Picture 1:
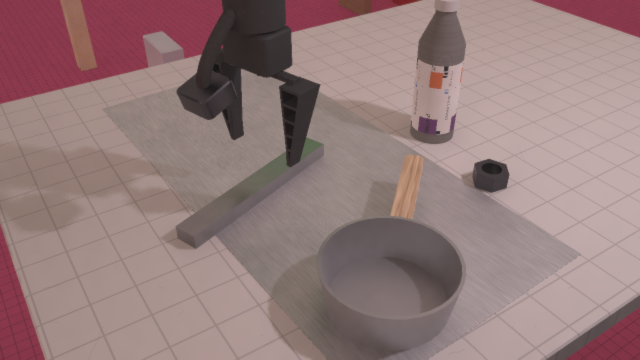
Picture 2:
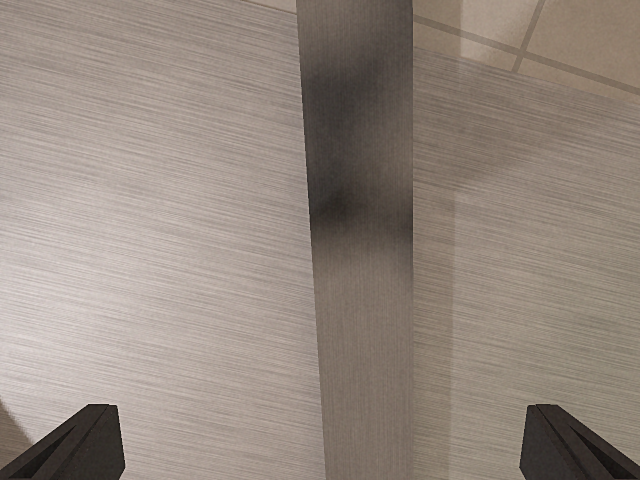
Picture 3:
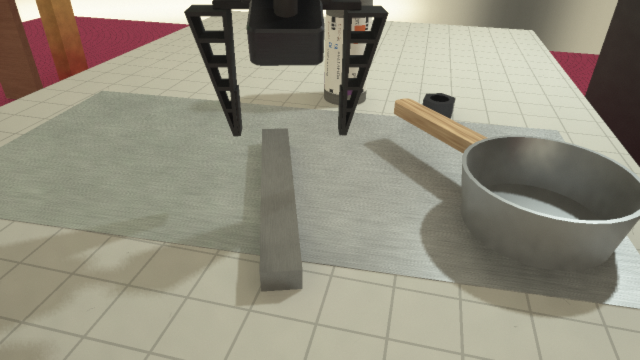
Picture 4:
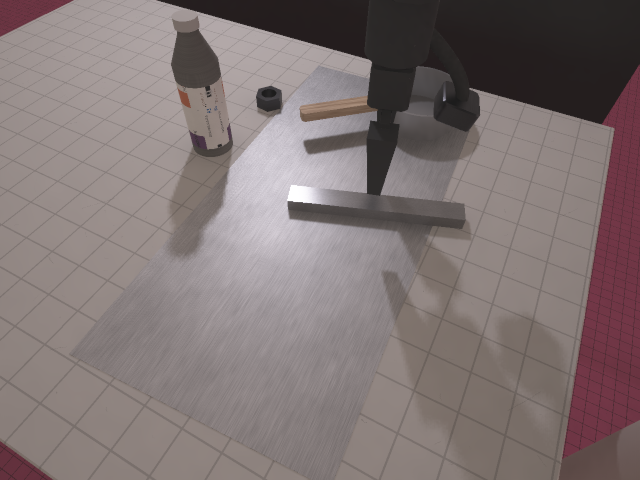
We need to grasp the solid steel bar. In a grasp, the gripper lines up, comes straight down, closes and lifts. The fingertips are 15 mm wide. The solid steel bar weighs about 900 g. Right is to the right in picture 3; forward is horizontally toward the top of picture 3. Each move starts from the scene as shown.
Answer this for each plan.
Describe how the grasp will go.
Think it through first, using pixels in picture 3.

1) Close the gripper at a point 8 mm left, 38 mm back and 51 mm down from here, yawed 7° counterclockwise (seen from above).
Open fingertips: (229, 210) and (327, 202)
Their height above the table: 14 mm
Way in: clear.
The fingers overlap it by 3 mm from their tips.
Width at the pads: 29 mm
Once gripped, the pads press on it head-on.
Weight: about 900 g
Center of mass: (277, 190), 33 mm horizontally from the middle of where it's gripped
That's more twist than the pads can resist.
Answer: It swings in the fingers, since they grip too far from its center of mass.

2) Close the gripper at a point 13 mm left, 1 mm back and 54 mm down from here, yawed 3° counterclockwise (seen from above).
Open fingertips: (231, 188) and (322, 184)
Their height above the table: 11 mm
Way in: clear.
The fingers overlap it by 7 mm from their tips.
Width at the pads: 28 mm
Once gripped, the pads press on it head-on.
Weight: about 900 g
Center of mass: (277, 190), 4 mm horizontally from the middle of where it's gripped
The pads can hold that.
Answer: It's held firmly, and lifts cleanly.
